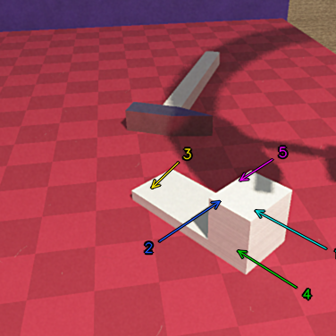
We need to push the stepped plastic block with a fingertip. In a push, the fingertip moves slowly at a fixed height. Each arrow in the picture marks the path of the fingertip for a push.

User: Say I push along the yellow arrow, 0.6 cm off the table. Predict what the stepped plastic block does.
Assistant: It slides, and turns counterclockwise by about 20° (seen from above).
